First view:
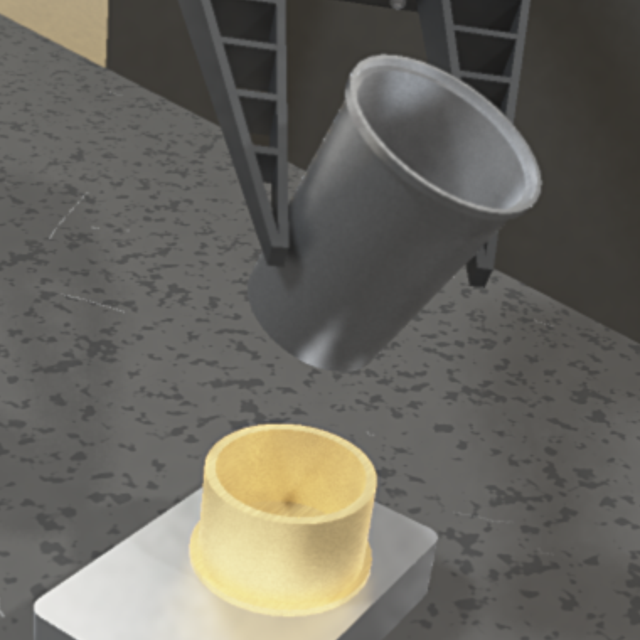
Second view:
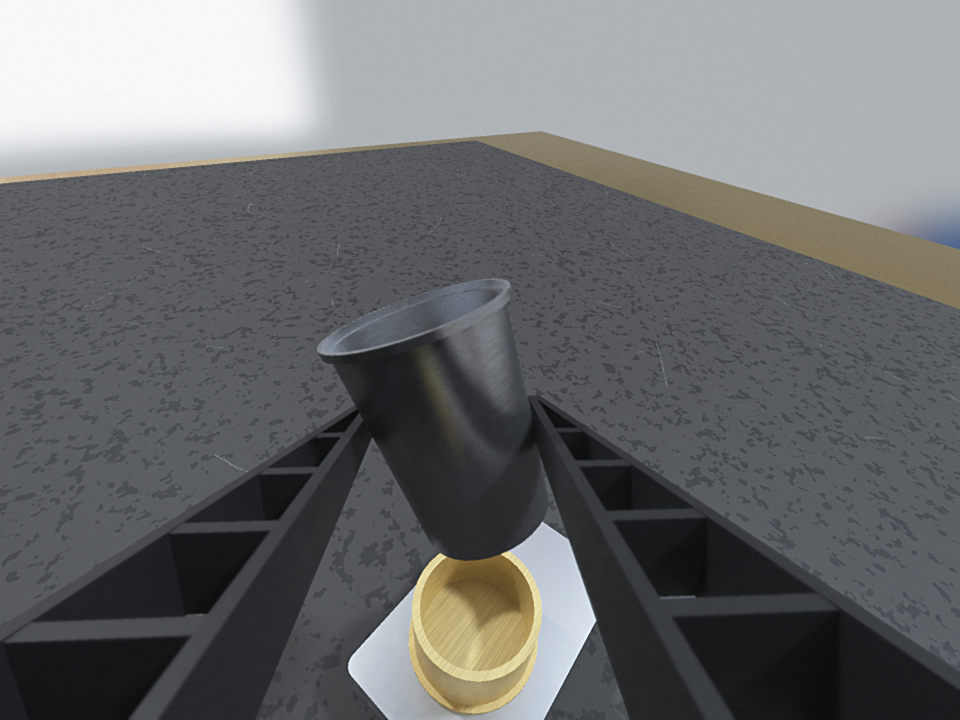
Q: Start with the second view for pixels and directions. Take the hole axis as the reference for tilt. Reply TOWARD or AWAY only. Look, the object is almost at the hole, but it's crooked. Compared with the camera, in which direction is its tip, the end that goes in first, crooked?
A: TOWARD
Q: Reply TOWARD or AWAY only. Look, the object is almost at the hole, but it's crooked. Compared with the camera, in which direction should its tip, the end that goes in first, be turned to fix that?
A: AWAY
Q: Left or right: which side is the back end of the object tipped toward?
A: Left
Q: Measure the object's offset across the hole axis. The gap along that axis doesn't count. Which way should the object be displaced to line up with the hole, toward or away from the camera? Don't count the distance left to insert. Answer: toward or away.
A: toward
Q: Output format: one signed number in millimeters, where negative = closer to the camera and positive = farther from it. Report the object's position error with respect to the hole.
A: 4.5
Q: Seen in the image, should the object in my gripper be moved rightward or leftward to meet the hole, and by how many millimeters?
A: Rightward, 0.8 mm
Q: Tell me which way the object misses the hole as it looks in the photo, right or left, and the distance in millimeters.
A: Left, 0.8 millimeters
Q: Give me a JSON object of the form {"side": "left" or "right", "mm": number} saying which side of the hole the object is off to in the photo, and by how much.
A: {"side": "left", "mm": 0.8}
